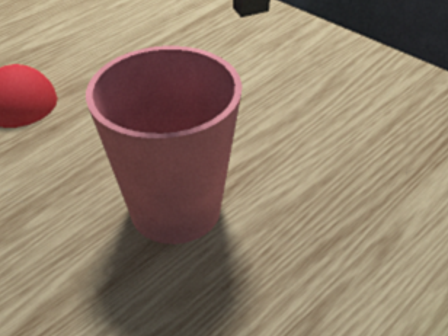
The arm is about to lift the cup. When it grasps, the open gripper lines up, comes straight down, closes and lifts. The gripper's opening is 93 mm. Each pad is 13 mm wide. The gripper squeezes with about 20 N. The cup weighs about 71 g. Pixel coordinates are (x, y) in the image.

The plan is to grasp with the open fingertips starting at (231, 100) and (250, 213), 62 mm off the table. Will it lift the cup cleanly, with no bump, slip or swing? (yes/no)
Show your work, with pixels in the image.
Way in: clear.
The fingers overlap it by 31 mm from their tips.
They only catch its edge, so the first finger pushes it aside.
Answer: no
